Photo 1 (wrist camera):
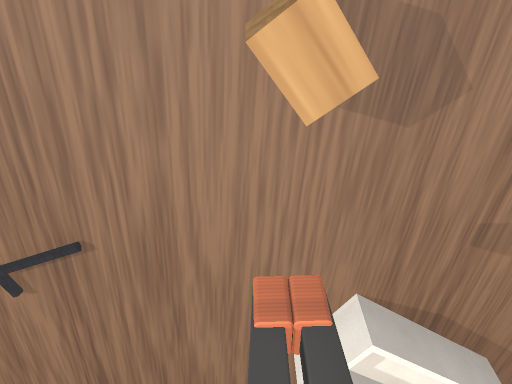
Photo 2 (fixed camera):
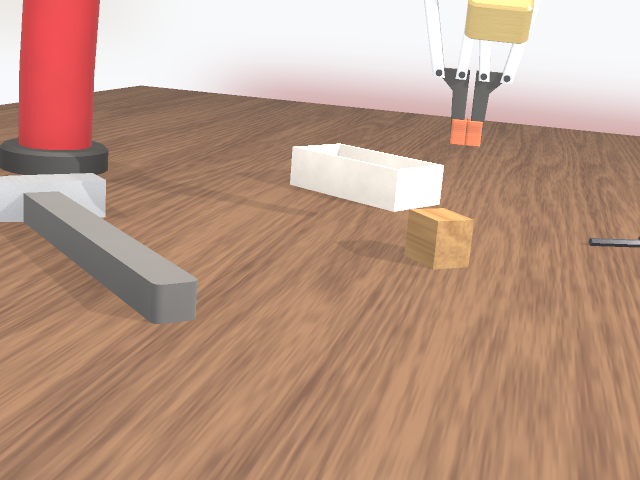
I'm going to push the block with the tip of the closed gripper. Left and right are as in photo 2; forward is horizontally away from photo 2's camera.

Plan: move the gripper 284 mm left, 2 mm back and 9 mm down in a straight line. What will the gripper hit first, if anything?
Nothing
